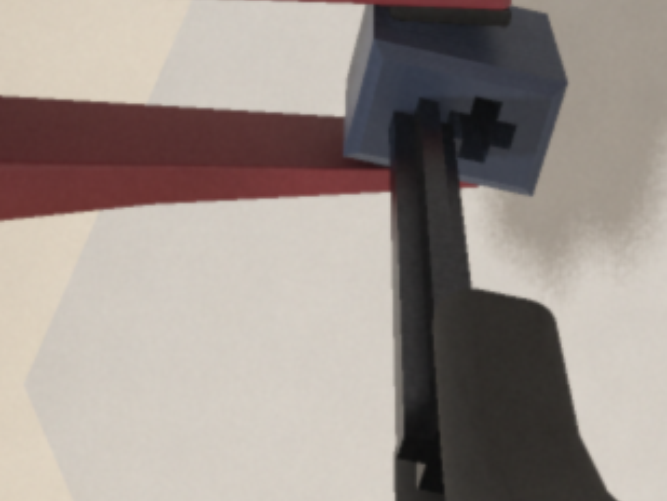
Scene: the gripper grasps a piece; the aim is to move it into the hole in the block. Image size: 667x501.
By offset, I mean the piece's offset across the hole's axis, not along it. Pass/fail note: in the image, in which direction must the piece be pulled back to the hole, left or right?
Right
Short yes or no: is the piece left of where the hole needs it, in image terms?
Yes
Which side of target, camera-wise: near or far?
Near.
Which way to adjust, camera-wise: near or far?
Far.
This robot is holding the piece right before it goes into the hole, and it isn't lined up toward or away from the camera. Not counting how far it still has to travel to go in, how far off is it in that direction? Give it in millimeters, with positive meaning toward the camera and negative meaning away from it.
+1.4 mm
